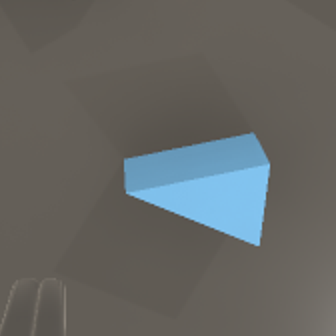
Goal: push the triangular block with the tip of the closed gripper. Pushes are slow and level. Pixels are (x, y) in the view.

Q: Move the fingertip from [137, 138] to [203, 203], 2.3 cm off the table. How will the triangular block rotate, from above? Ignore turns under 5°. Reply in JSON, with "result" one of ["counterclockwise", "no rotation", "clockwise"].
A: {"result": "counterclockwise"}
